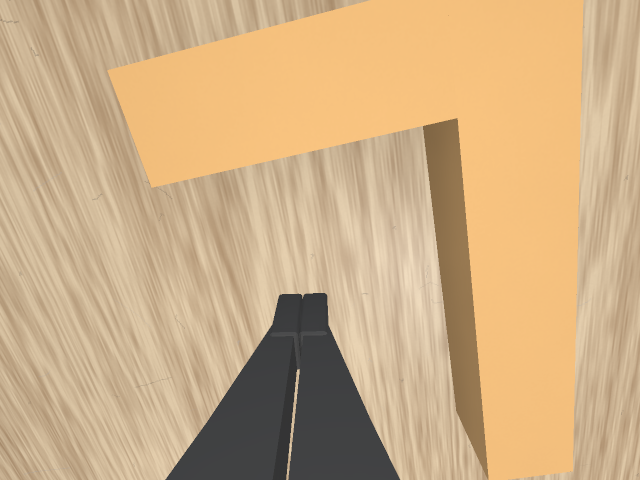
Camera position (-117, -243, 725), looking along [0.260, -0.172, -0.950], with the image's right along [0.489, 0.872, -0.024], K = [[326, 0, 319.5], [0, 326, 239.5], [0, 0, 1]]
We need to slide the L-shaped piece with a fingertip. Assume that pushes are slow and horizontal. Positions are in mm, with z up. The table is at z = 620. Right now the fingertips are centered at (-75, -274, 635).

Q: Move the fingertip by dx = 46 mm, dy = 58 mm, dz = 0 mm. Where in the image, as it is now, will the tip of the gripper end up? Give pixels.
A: (536, 346)

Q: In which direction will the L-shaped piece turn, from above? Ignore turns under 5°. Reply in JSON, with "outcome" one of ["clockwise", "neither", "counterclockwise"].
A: {"outcome": "counterclockwise"}
